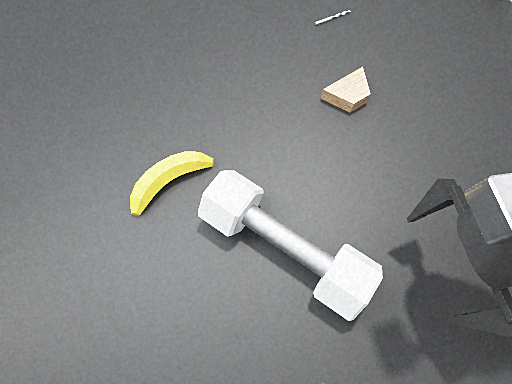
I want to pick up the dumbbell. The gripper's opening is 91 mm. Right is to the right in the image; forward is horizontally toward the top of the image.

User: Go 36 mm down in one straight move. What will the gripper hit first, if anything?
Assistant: Nothing
